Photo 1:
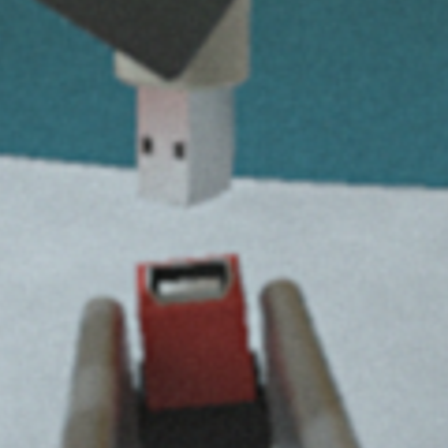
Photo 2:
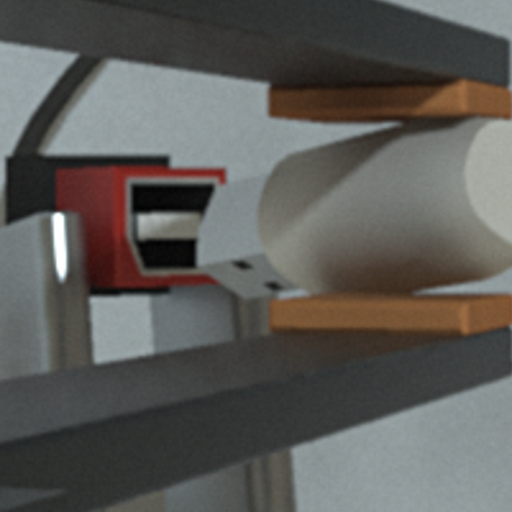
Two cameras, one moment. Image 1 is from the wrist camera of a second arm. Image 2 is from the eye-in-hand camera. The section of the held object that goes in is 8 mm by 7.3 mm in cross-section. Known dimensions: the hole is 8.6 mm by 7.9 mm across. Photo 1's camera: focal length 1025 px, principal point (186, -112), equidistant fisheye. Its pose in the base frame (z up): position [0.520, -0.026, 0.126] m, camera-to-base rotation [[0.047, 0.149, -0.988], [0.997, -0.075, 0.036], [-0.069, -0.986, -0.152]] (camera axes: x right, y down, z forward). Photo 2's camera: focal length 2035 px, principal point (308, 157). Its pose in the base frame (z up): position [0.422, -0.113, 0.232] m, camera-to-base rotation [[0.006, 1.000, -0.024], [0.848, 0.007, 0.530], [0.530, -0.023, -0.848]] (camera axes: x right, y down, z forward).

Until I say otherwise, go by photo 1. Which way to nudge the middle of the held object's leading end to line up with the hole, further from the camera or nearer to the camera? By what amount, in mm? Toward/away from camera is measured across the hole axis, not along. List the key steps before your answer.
Photo 1: tip at (180, 193), hole at (189, 280)
Photo 2: tip at (234, 246), hole at (173, 226)
Let g be the gap along the axis, d the offset away from photo 1's camera, and s the offset to the right in photo 1
s ≈ 0.0 mm
In photo 1 it looks 9.0 mm out along the axis: 0.86 g + 0.51 d = 9.0
In photo 2 it looks 1.7 mm across the axis (down is positive): -1.0 d - 0.02 s = 1.7
Solving: g = 11.5 mm, d = -1.7 mm
Answer: 1.7 mm further
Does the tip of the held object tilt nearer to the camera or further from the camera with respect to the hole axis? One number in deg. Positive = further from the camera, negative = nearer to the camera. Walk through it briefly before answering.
Tip at (180, 193)
10 mm back along its center line: (181, 98)
If it were straight, that would be at (171, 103)
The difference has a component of 4.7 px further from the camera
At about 3.51 px/mm, that's 4.7 / 3.51 = 1.3 mm
Its rear end leans asin(1.3 / 10) = 7° that way, so its tip points nearer to the camera
Answer: -7
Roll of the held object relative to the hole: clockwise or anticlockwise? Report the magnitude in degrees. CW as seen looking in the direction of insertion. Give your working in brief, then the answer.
Across its tip, its midline runs from (146, 187) to (215, 199)
Matched to the hole, that would run from (140, 193) to (219, 193)
So it's rolled about 31° clockwise
Answer: 31 deg clockwise
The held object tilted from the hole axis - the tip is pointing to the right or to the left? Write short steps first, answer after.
Tip at (180, 193)
10 mm back along its center line: (181, 98)
If it were straight, that would be at (171, 103)
The difference has a component of 10.7 px to the right
At about 10.1 px/mm, that's 10.7 / 10.1 = 1.1 mm
Its rear end leans asin(1.1 / 10) = 6° that way, so its tip points to the left
Answer: left
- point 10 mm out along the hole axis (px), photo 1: (180, 198)
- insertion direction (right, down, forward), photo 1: [0.09, 0.98, 0.15]
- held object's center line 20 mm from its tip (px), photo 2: (380, 214)
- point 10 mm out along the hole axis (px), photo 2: (226, 226)
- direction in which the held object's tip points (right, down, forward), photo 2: [-0.60, 0.16, 0.79]
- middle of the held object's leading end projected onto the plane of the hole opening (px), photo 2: (174, 245)
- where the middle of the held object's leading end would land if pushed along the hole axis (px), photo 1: (190, 288)
